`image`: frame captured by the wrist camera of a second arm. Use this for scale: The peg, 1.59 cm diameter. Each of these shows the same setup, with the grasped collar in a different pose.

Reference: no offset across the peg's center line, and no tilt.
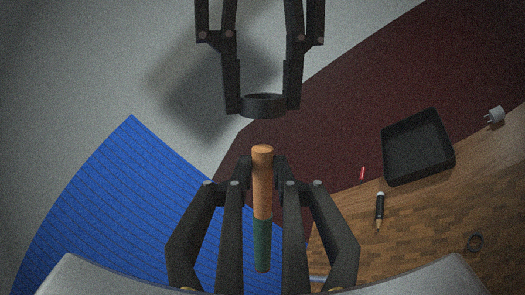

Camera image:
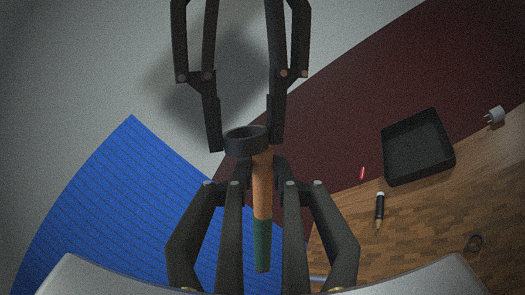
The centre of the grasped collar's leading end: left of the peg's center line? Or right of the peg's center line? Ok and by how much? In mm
left, 11.2 mm

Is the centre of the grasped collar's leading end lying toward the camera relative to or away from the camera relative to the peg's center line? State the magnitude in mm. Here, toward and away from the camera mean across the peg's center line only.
toward, 3.9 mm

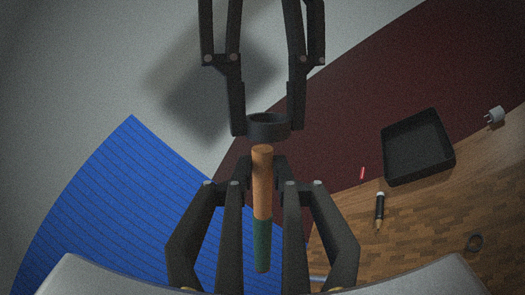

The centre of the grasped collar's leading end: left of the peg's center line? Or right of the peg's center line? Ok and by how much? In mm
right, 3.6 mm

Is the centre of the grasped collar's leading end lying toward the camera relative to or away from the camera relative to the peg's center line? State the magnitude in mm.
toward, 2.2 mm

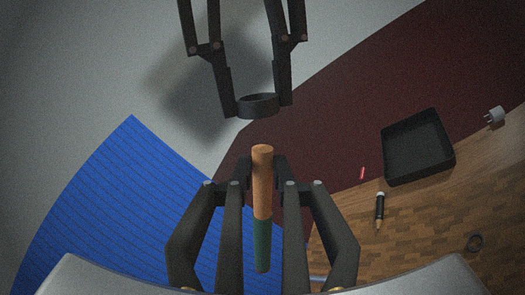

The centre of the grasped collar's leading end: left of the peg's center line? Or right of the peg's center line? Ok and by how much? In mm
left, 2.9 mm

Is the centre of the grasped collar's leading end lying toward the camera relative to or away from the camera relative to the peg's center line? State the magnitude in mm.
away, 10.5 mm

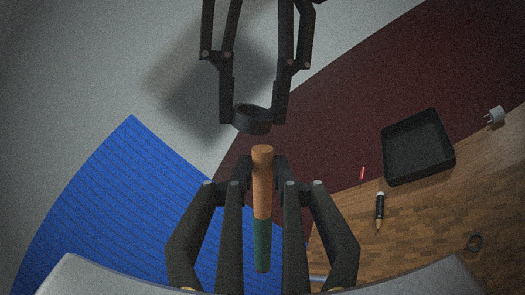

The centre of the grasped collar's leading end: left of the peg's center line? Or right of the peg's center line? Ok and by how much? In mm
left, 8.9 mm

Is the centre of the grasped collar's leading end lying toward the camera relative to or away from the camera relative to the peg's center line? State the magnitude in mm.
away, 16.0 mm

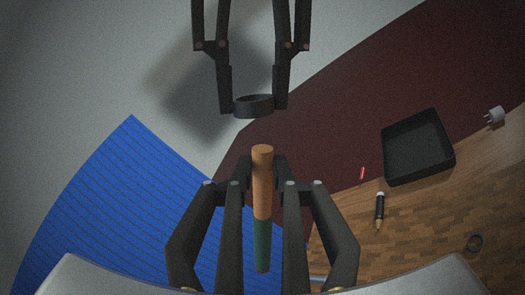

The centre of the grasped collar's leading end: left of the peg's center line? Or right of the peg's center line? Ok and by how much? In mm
left, 6.1 mm

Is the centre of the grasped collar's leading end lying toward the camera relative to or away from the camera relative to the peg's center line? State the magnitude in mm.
away, 16.8 mm

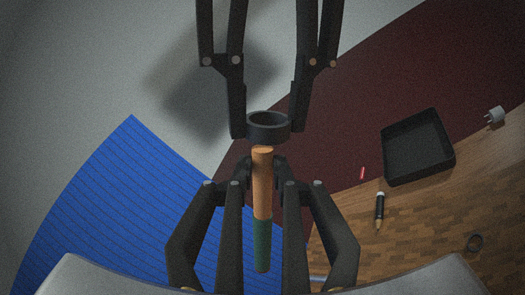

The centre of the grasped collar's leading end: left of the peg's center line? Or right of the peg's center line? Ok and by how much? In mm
right, 3.1 mm

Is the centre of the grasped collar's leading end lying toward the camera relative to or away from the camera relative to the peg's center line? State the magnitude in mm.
toward, 3.8 mm

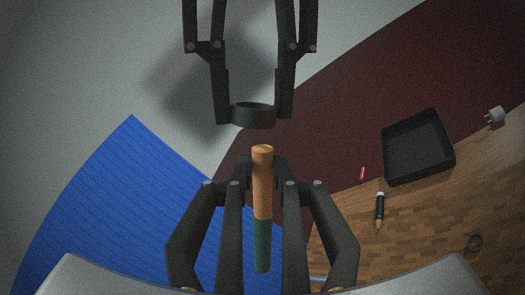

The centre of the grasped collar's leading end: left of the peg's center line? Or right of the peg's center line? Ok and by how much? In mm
left, 7.0 mm

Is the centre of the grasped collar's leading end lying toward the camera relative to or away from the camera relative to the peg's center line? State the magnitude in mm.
toward, 1.6 mm
